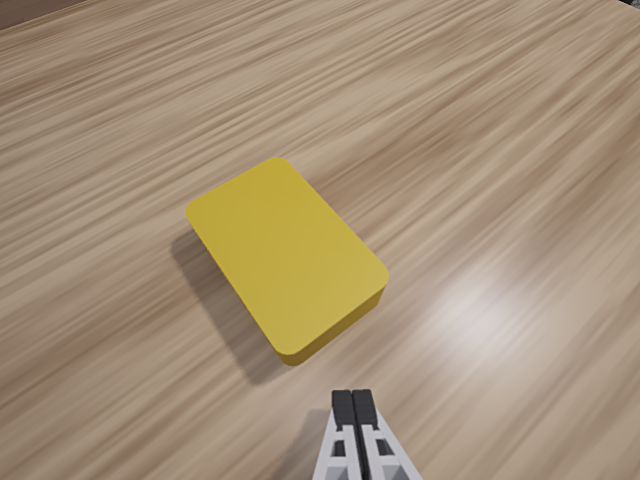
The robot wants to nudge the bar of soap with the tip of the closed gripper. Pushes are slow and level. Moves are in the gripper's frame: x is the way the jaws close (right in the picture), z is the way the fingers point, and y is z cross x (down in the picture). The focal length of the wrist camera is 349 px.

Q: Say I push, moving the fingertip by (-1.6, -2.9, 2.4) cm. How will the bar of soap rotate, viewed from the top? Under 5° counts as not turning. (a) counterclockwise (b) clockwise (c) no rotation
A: c
